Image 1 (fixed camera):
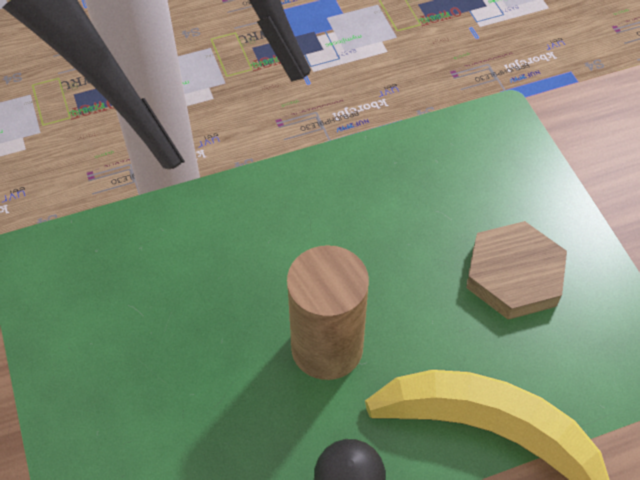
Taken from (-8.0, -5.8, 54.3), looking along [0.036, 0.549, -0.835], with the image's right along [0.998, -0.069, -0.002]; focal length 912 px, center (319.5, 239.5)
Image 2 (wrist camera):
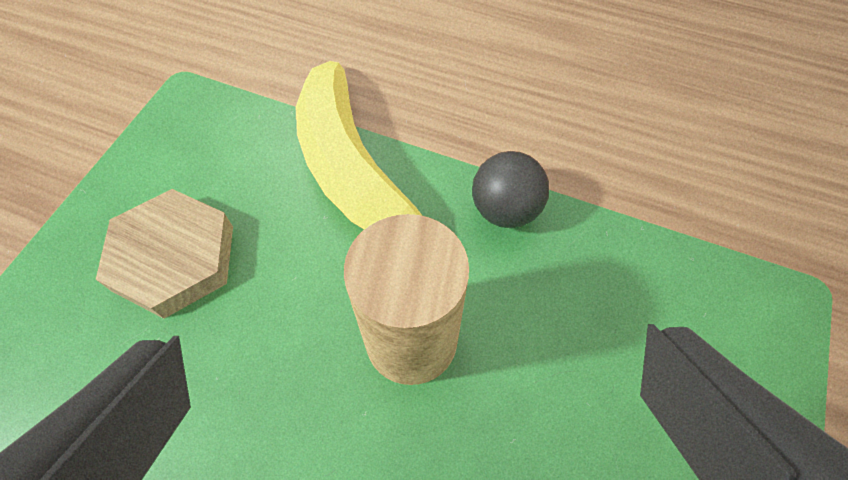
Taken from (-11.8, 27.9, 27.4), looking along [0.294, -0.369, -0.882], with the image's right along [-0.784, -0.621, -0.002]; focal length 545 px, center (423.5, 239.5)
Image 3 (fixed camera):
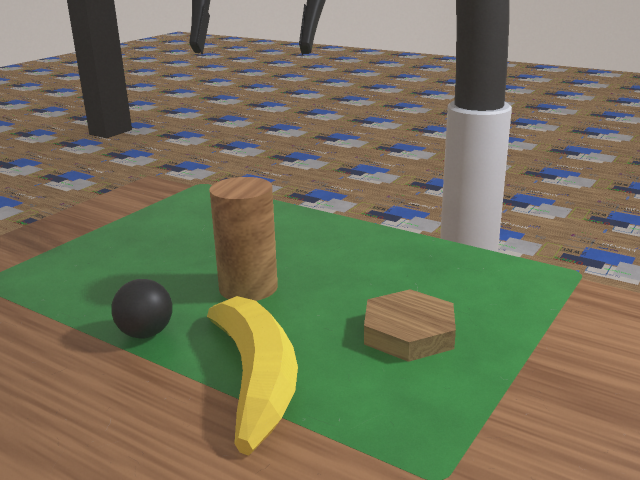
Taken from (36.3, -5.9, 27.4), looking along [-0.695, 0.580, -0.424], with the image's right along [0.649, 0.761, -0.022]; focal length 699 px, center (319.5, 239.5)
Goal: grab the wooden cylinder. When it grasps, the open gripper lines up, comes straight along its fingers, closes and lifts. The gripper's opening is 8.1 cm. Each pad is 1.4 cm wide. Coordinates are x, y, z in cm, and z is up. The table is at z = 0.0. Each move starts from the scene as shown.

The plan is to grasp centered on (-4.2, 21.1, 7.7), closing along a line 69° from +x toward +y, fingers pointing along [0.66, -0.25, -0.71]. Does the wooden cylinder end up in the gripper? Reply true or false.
true

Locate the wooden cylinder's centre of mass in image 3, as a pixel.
(244, 239)

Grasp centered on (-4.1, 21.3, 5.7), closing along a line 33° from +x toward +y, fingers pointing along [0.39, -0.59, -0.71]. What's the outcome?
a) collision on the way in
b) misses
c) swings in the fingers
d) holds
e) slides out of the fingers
d

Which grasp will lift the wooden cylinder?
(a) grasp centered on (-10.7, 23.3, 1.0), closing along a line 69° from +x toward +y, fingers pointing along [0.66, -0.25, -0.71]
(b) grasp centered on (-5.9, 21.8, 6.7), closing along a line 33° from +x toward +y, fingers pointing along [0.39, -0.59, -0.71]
(b)

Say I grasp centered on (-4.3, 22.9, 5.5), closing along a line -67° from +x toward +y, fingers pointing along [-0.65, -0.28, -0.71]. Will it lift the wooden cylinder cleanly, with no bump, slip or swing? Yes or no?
No

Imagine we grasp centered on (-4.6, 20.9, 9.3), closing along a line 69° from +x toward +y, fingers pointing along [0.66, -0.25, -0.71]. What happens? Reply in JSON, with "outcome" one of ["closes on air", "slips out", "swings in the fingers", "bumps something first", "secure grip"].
{"outcome": "closes on air"}

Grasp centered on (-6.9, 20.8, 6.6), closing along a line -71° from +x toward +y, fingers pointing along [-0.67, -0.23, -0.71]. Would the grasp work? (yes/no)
yes

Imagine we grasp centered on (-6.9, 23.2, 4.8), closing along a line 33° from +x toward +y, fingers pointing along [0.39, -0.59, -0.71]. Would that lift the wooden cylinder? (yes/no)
no

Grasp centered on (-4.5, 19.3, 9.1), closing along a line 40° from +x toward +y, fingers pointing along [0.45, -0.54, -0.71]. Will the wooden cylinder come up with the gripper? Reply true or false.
false
